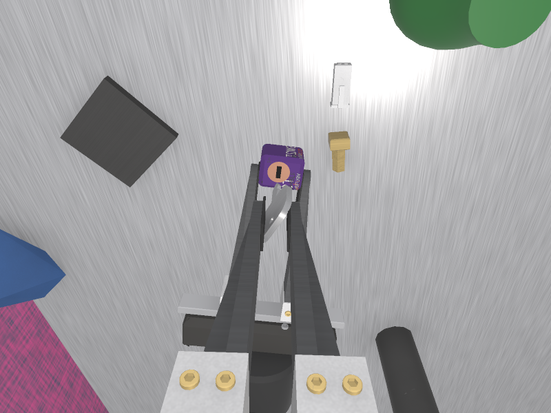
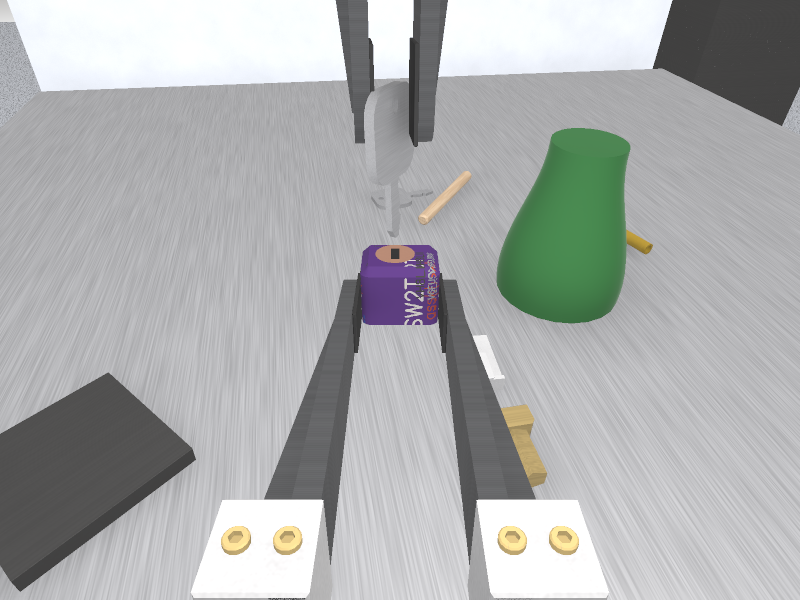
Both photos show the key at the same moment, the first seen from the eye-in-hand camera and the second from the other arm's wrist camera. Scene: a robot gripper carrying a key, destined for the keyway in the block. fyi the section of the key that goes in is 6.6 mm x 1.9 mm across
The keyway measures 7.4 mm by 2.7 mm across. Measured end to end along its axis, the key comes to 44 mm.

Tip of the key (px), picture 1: (277, 184)
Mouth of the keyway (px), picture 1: (278, 172)
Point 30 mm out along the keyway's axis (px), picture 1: (278, 197)
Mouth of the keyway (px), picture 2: (395, 253)
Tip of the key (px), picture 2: (394, 235)
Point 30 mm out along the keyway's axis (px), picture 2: (394, 161)
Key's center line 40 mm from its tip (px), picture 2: (390, 99)
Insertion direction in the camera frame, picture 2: [0.00, 0.85, 0.53]
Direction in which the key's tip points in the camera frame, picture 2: [0.03, 0.85, 0.53]
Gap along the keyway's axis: 0.8 cm
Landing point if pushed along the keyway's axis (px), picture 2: (394, 259)
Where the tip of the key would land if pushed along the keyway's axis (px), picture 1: (277, 178)
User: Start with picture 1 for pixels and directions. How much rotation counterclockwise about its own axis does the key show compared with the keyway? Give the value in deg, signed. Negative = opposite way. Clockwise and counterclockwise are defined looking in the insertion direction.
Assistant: -25
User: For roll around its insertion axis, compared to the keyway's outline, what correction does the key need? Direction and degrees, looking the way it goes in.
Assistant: Counterclockwise 25°
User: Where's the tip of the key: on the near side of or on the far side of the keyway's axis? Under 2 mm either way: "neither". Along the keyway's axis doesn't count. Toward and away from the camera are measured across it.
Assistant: Far side
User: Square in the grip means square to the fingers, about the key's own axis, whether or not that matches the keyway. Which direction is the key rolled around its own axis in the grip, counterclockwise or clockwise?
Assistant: Clockwise
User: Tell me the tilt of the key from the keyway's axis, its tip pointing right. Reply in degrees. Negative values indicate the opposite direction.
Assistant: 1
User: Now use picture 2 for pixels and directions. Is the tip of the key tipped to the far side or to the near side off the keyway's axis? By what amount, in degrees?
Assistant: 0°
